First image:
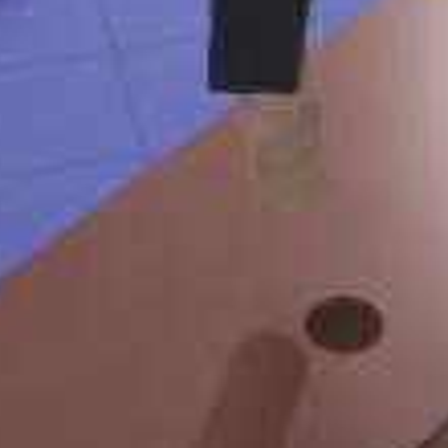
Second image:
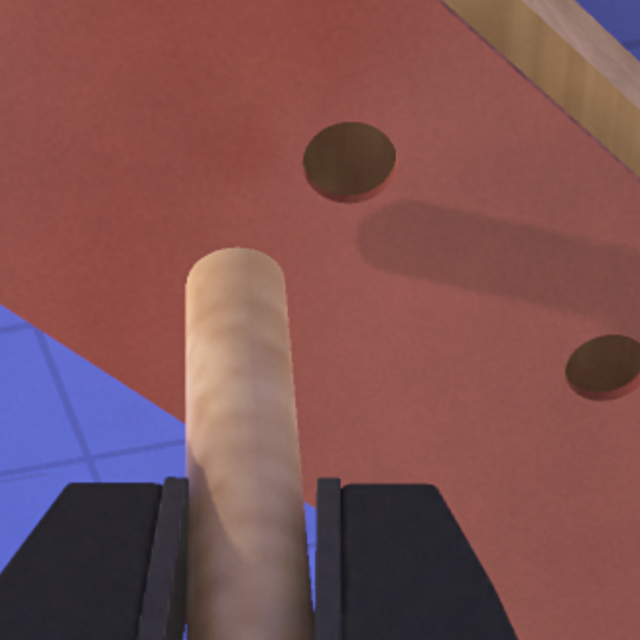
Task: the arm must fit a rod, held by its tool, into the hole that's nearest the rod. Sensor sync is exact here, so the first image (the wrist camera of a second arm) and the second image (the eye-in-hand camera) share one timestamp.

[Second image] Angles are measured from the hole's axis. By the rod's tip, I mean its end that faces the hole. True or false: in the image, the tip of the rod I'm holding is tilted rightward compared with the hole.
False

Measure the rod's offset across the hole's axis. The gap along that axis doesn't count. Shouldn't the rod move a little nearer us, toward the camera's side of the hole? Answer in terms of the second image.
Yes

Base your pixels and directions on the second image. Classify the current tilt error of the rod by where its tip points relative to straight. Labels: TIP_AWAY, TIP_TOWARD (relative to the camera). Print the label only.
TIP_TOWARD

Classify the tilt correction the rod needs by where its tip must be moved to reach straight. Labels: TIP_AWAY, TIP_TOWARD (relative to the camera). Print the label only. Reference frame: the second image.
TIP_AWAY

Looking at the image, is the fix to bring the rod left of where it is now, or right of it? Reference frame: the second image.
The fix is to bring it right.
